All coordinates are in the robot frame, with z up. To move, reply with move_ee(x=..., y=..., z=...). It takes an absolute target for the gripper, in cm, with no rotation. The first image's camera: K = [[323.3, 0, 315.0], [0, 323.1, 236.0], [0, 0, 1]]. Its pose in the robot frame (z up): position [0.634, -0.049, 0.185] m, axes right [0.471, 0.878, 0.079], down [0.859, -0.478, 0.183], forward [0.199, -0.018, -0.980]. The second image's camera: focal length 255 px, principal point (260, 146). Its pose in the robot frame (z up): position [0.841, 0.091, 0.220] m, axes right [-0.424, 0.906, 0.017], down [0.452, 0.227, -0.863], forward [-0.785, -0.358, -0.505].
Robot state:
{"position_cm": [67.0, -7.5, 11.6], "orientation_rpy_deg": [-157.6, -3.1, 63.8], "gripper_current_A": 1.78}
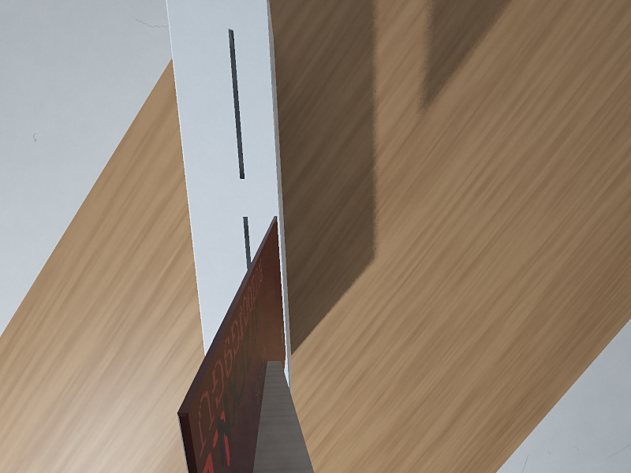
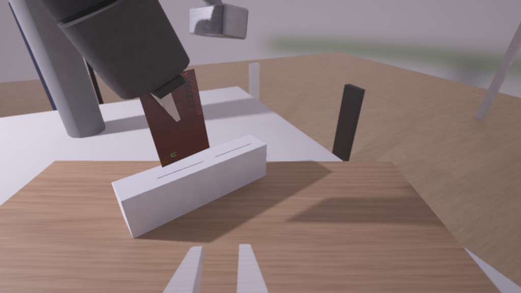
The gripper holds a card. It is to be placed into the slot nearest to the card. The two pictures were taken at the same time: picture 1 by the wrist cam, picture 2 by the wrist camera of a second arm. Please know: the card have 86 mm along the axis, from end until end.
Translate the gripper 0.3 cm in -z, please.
move_ee(x=67.0, y=-7.5, z=11.3)
